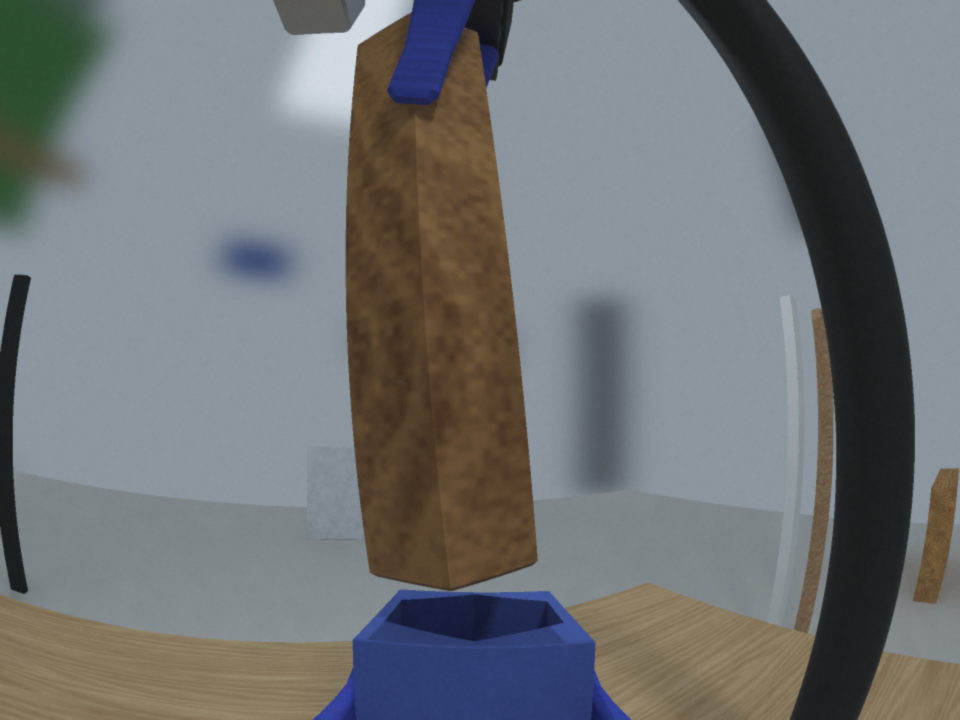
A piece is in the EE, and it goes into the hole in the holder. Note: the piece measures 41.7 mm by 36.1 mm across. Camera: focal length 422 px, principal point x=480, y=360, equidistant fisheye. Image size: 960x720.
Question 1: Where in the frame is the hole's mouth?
x=474, y=612

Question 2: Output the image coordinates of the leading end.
x=455, y=558

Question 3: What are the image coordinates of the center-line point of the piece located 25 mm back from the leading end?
x=444, y=455

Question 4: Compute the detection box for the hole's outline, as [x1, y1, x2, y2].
[387, 595, 561, 639]

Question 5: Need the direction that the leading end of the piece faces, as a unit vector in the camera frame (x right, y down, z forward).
[0.09, 0.99, -0.12]

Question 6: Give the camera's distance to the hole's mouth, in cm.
11.3 cm

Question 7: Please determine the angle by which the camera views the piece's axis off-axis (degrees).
70

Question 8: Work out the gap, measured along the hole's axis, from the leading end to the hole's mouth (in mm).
15.5

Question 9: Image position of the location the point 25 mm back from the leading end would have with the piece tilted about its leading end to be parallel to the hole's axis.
x=456, y=455

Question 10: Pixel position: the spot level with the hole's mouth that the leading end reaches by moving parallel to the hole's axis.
x=454, y=620

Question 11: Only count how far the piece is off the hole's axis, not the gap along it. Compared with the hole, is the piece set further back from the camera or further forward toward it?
Further forward

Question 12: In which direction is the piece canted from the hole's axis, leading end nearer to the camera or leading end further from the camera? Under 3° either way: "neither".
further

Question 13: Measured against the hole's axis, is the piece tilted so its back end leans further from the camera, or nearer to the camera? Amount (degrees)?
12° nearer

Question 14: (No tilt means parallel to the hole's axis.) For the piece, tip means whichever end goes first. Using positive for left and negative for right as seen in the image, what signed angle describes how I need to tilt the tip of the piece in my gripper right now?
6°

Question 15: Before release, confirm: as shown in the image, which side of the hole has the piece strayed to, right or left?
Left

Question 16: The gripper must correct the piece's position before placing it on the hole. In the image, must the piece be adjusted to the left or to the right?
To the right

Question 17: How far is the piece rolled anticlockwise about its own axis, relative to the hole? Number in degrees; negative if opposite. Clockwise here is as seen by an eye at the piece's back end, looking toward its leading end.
0
